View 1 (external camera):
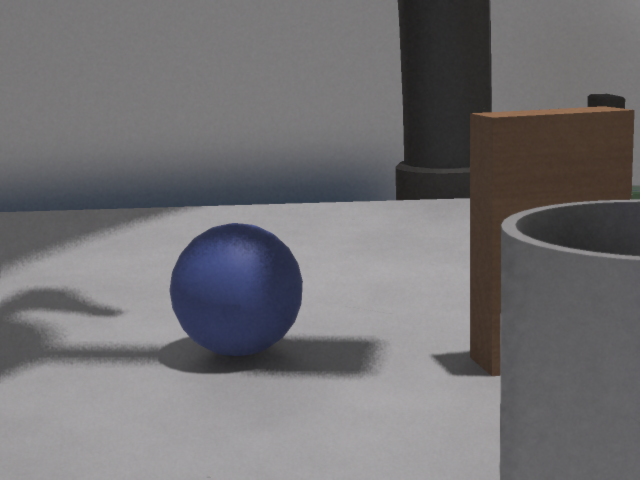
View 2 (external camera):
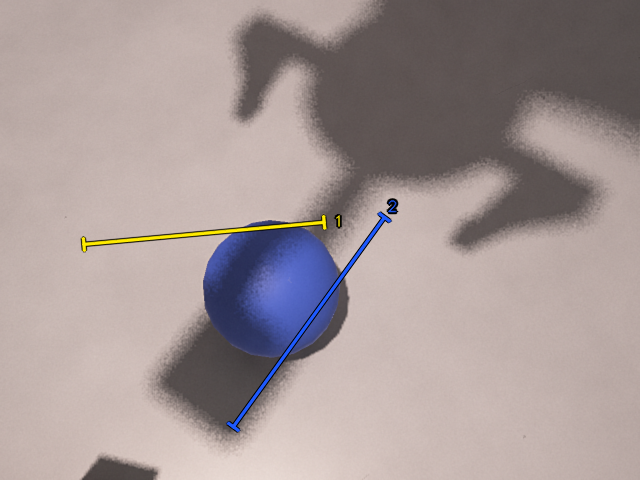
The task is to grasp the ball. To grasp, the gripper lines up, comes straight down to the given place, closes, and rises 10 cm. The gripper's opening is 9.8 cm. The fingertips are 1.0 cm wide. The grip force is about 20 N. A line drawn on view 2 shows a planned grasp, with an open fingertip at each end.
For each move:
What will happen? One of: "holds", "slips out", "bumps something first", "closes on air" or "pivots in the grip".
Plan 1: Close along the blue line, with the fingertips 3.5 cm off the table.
slips out
